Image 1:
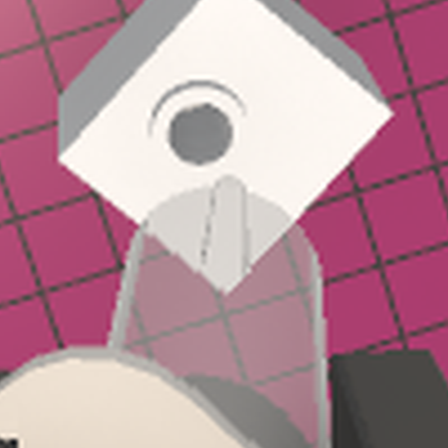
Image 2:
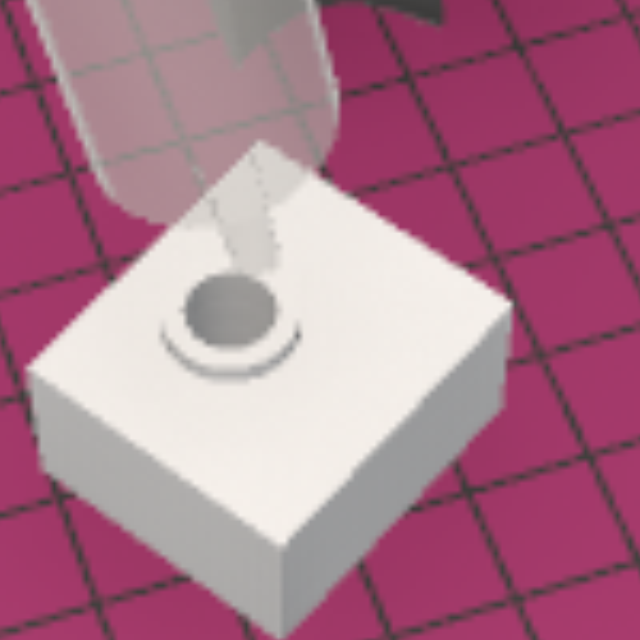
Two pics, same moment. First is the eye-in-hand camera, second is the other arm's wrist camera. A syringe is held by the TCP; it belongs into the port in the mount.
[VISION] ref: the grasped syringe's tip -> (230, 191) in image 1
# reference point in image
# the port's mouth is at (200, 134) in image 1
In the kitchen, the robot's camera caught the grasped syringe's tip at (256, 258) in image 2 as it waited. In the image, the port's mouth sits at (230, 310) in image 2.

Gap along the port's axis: 11.5 mm
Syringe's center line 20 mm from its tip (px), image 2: (212, 123)
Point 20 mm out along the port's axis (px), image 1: (219, 212)
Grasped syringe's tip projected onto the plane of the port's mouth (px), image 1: (219, 147)
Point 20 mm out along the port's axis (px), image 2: (226, 185)
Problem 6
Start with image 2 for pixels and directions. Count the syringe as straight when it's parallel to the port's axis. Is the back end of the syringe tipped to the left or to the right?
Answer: left
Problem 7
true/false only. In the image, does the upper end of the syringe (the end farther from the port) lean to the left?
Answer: true
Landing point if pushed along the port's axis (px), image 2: (257, 327)
